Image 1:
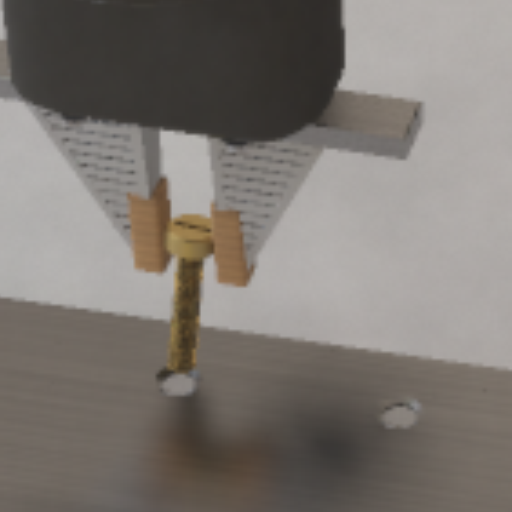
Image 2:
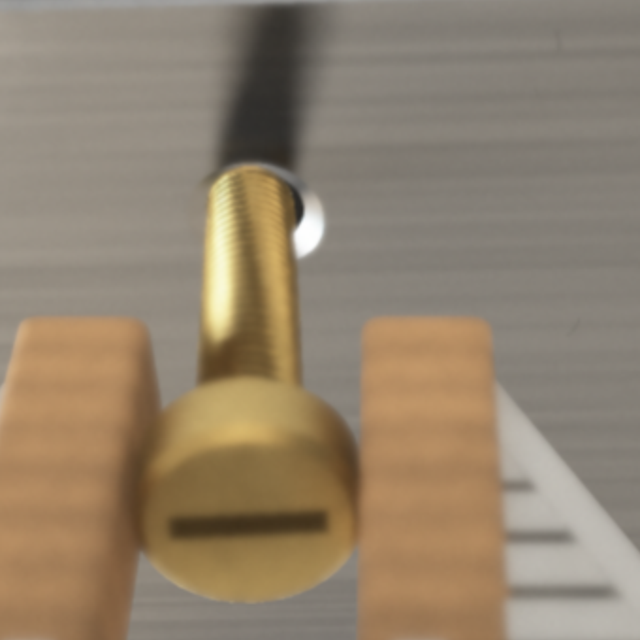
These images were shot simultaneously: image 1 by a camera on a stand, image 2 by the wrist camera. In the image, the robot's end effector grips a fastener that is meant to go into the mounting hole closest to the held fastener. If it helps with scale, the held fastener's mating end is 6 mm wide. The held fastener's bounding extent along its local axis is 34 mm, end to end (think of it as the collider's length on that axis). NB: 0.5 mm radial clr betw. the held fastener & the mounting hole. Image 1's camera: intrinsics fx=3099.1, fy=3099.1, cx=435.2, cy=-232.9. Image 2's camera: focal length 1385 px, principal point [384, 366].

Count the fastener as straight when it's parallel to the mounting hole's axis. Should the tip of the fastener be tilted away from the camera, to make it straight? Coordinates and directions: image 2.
No
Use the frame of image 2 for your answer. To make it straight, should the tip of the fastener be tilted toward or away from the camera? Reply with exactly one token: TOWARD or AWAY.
TOWARD
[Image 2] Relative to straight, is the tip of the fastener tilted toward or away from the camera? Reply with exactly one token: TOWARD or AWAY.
AWAY
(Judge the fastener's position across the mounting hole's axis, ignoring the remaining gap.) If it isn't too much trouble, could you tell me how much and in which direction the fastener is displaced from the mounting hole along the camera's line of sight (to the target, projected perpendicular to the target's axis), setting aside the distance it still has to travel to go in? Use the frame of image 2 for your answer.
2.6 mm toward the camera
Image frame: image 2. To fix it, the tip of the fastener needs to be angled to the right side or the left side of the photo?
It needs to be angled to the right side.
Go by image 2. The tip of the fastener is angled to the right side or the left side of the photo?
It is angled to the left side.
